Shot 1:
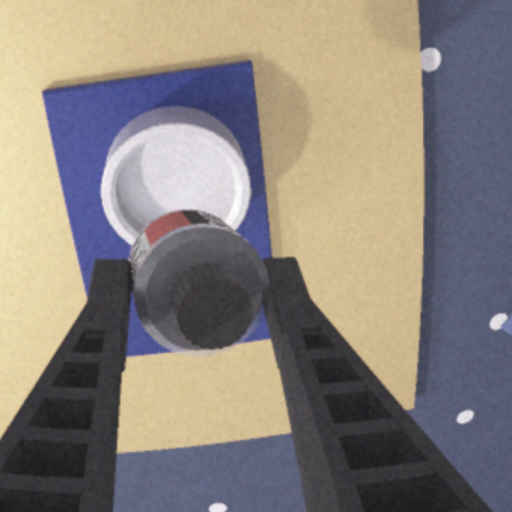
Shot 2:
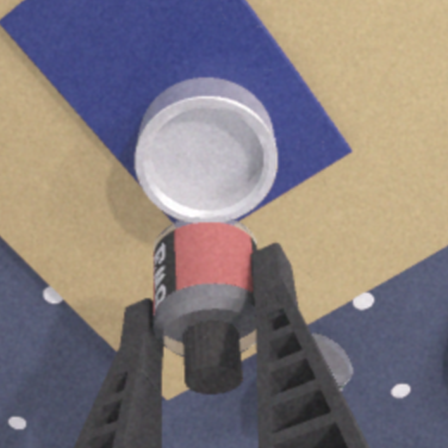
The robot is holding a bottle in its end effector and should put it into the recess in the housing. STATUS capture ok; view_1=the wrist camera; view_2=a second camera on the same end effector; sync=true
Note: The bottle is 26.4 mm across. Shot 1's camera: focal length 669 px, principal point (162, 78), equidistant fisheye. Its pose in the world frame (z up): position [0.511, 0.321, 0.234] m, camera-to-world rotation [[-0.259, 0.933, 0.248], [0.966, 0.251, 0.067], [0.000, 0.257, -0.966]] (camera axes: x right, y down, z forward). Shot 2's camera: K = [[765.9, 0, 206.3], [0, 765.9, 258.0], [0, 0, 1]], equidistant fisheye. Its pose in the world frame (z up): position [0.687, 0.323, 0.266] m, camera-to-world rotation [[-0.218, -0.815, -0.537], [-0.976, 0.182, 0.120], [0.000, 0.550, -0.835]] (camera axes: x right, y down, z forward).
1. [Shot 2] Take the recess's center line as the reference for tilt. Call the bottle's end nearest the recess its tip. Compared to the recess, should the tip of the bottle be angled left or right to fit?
Right.
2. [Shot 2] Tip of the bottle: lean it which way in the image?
Right
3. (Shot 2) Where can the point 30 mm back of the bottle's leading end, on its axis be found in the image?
(211, 343)
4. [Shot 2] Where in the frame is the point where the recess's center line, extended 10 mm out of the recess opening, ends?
(206, 178)
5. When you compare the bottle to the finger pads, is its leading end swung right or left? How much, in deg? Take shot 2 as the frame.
Right, 6 degrees
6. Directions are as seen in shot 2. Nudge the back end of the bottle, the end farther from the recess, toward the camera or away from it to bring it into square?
Toward the camera
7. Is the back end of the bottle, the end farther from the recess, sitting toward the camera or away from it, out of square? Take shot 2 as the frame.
Away from it
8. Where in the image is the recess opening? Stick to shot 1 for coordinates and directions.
(176, 194)
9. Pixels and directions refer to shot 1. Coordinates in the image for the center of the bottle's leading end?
(185, 263)
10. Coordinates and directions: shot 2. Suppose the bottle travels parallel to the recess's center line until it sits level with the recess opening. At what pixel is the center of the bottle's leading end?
(204, 169)
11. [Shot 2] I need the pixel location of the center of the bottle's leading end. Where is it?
(204, 243)
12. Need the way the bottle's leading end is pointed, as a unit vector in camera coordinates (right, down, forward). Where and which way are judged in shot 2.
[-0.05, -0.78, 0.62]
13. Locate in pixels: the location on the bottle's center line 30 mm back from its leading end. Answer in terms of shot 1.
(206, 299)
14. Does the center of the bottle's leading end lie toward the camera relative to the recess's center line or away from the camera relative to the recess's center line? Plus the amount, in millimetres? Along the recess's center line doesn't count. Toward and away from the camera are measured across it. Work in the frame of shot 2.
Away, 2 mm
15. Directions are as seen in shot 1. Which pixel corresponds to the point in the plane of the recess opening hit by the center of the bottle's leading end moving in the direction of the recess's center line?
(180, 189)
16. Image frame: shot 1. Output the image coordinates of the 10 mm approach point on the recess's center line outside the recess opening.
(176, 209)
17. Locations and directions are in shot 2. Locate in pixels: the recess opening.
(206, 163)
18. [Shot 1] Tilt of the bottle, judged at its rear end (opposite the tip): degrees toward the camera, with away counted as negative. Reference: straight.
17°
